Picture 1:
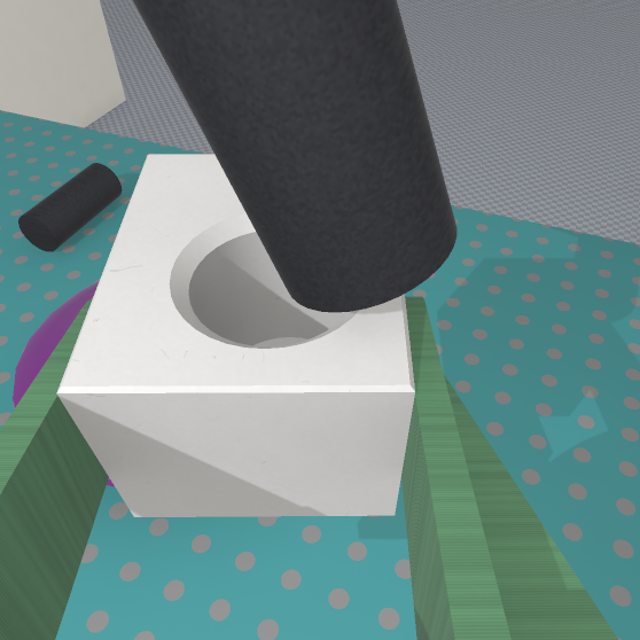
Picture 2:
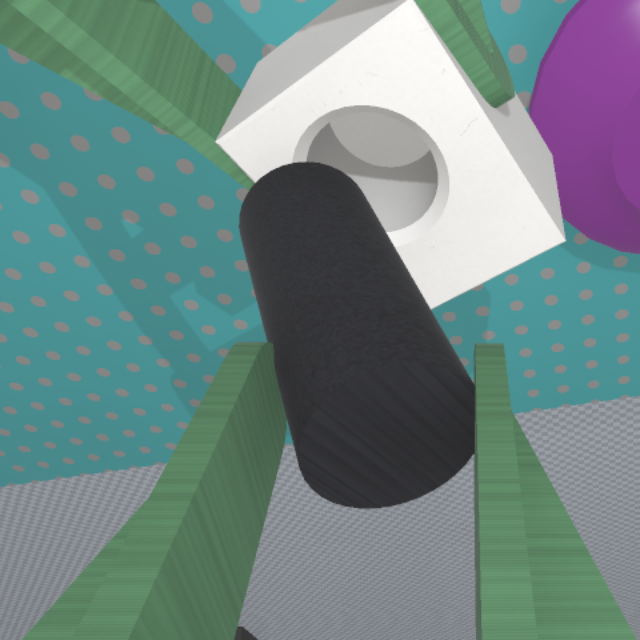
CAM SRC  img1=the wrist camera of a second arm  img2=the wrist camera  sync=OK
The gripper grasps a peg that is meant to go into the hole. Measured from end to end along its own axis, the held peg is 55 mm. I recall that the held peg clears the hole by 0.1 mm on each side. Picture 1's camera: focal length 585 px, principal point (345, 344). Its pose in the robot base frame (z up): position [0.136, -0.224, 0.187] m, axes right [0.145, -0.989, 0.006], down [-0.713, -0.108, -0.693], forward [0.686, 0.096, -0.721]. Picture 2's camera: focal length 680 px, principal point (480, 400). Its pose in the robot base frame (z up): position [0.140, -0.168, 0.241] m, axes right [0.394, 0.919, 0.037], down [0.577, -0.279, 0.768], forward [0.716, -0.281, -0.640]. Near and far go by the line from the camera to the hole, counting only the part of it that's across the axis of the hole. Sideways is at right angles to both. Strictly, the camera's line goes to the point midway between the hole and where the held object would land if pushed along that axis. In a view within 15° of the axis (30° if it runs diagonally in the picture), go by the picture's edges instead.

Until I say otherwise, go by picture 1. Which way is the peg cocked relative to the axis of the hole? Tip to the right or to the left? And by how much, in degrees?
Right, 20°

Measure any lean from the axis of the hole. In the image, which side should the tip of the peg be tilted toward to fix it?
Left

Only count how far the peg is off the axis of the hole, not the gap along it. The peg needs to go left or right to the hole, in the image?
Left

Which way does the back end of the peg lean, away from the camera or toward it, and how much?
Away from the camera, 8 degrees.

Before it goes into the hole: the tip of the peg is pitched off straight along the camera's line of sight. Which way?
Toward the lens

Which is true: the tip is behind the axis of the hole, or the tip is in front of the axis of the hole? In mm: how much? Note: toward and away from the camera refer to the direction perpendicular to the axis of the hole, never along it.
In front, 1.9 mm

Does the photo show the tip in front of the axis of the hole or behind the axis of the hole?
In front
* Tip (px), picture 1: (367, 251)
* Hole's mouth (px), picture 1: (272, 271)
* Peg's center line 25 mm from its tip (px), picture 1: (285, 43)
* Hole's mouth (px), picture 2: (371, 182)
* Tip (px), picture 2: (307, 225)
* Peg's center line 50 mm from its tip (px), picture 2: (385, 415)
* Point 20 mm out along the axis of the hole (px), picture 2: (357, 252)
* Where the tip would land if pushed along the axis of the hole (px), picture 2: (311, 210)
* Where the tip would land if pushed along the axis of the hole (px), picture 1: (366, 278)

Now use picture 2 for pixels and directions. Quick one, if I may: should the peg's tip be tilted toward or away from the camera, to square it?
Toward

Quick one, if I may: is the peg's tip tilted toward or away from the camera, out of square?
Away

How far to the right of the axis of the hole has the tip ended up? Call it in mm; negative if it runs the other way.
-8.5
